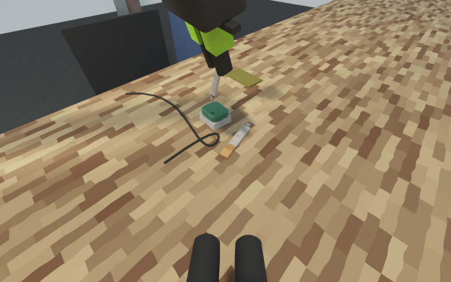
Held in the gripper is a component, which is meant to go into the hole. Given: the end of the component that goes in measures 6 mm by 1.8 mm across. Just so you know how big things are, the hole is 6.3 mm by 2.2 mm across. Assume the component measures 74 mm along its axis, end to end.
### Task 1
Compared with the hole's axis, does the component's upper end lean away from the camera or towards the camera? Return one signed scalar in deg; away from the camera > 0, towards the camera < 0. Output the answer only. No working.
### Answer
6
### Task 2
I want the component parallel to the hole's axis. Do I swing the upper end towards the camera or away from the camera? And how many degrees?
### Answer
6 degrees towards
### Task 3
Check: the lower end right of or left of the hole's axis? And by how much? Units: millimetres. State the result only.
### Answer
1 mm left
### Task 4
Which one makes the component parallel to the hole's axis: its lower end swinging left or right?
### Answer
right
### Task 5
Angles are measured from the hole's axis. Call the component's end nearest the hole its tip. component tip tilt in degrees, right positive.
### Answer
-15
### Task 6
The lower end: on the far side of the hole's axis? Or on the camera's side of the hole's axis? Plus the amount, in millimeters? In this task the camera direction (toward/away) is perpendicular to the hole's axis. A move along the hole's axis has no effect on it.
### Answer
Unclear from this view: somewhere between 5 mm to the camera's side and 5 mm to the far side. A closer look or another angle would help.
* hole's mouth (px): (213, 113)
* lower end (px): (211, 100)
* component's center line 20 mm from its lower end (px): (214, 86)
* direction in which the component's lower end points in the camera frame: [-0.25, 0.76, 0.61]
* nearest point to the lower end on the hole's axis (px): (212, 100)
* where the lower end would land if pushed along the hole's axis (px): (212, 112)
